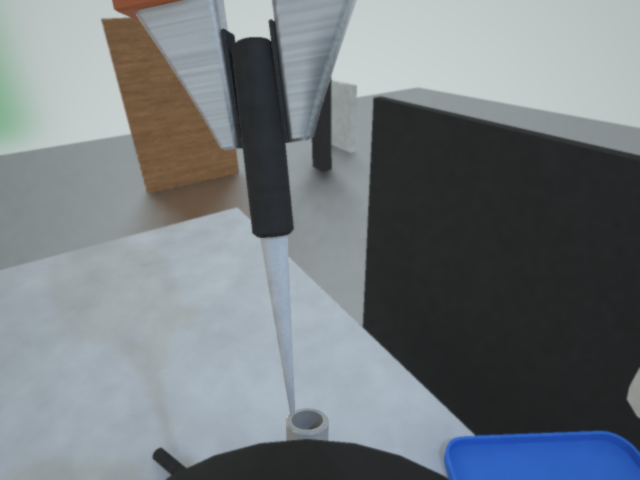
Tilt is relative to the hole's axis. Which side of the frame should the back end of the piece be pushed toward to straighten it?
Right
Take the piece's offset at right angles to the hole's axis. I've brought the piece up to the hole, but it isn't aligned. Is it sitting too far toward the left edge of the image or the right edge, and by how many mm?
The left edge, 4 mm
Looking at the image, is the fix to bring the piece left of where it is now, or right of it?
The fix is to bring it right.
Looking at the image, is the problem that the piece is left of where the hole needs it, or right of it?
It's left of it.
